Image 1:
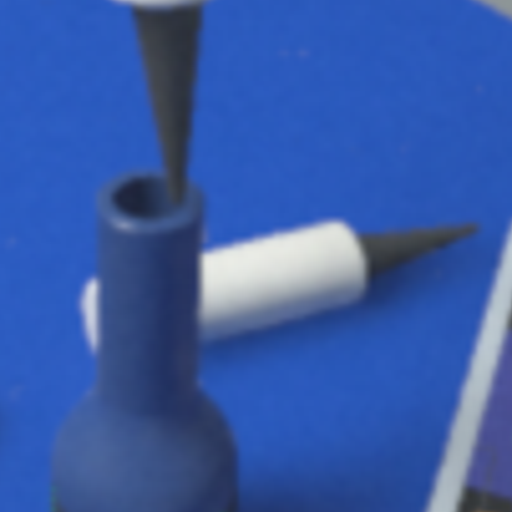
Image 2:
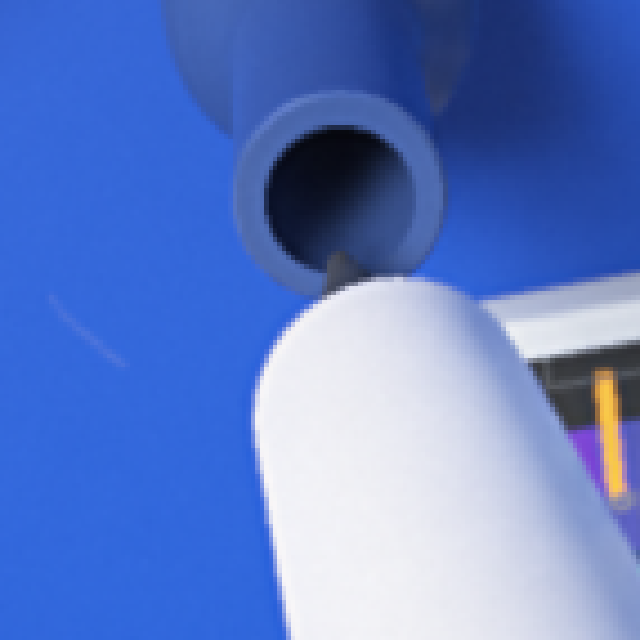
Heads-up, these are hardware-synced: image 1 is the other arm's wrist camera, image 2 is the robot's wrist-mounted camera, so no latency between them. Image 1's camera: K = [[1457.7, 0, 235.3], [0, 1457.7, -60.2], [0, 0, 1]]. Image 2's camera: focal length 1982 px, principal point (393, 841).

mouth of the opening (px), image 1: (150, 197)
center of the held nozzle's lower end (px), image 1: (177, 202)
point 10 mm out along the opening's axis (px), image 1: (151, 143)
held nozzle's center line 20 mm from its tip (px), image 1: (171, 85)
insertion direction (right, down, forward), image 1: [-0.04, 0.91, 0.41]
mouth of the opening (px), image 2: (340, 201)
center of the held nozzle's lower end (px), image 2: (341, 265)
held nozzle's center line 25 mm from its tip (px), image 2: (375, 361)
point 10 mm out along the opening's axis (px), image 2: (344, 249)
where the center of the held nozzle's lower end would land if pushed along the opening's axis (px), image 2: (340, 261)
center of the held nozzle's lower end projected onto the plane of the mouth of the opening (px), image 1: (177, 207)
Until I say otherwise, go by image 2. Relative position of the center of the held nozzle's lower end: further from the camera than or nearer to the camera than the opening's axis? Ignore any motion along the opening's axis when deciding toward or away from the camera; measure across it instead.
further
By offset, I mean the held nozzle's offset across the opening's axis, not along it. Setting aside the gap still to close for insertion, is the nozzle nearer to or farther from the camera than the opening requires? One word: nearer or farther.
farther
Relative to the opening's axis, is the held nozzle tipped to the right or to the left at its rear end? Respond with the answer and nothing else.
right
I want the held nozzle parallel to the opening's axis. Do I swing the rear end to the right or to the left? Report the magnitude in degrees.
4 degrees left
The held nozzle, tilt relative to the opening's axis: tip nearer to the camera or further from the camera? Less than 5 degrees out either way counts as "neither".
further
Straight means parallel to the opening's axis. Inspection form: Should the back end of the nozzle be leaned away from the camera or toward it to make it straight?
The back end should be leaned 7° away from the camera.
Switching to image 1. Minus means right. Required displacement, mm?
4.3 mm
